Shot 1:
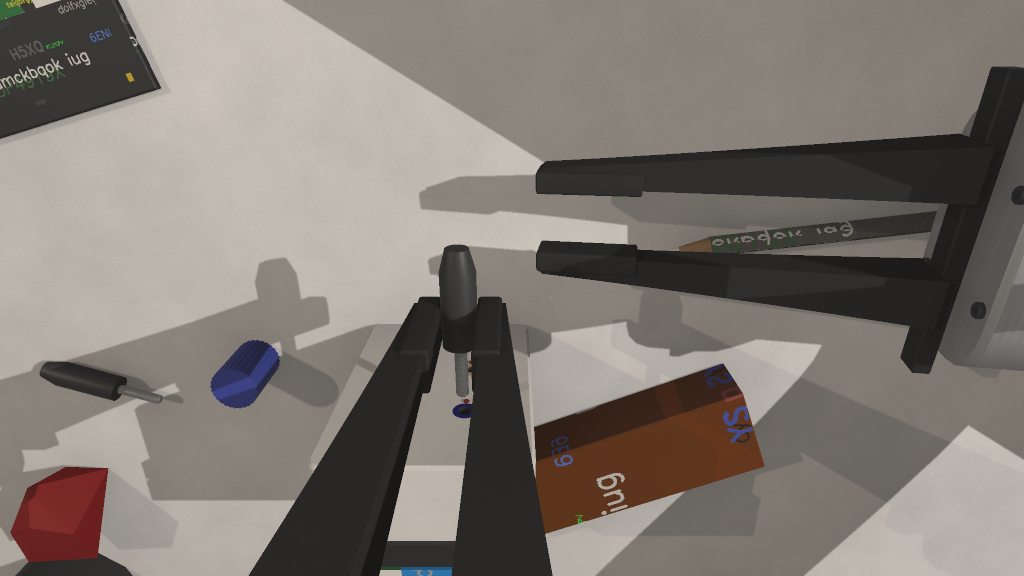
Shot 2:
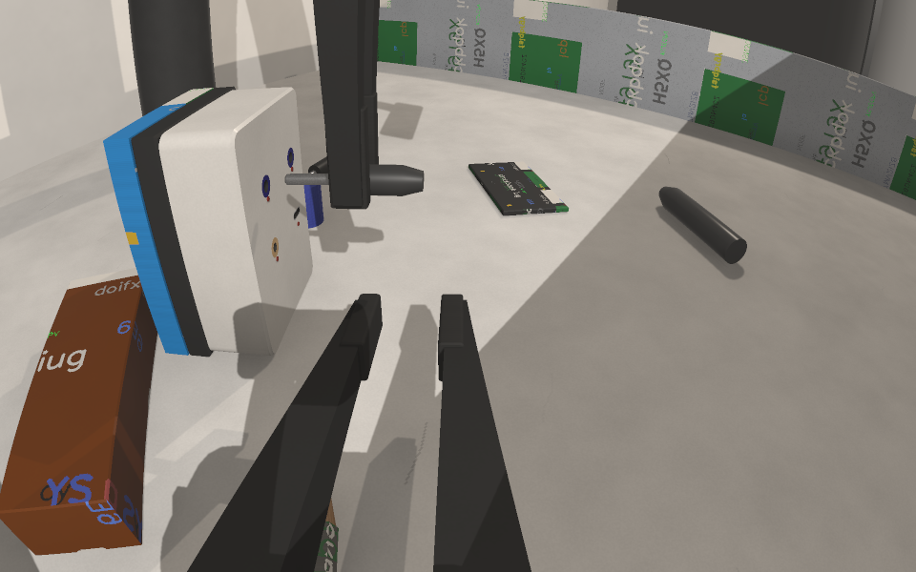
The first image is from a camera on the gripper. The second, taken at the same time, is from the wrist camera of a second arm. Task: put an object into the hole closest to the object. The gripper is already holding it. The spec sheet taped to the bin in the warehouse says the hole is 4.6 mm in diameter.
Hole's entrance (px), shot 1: (465, 410)
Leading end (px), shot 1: (462, 394)
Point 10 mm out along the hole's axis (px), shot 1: (464, 384)
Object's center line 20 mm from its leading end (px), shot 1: (460, 338)
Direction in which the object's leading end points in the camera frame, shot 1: [0.00, 0.92, 0.40]
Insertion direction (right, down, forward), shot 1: [0.00, 0.92, 0.39]
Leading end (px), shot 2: (285, 179)
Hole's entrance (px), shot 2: (266, 186)
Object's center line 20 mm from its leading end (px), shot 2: (340, 179)
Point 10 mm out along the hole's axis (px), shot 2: (292, 186)
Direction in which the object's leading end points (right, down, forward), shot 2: [-1.00, -0.04, 0.00]
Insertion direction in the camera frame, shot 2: [-1.00, -0.05, 0.00]
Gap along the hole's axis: 7.8 mm
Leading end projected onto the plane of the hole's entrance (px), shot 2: (265, 179)
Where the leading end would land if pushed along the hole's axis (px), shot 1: (463, 415)
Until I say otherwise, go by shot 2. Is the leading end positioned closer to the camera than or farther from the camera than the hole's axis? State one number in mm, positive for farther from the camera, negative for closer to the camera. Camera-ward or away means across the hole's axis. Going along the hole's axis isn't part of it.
-0.7
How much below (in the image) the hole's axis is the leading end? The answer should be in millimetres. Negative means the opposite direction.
-2.5
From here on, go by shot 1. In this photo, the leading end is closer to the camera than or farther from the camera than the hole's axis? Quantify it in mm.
2.5 mm closer
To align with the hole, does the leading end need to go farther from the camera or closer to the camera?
Farther
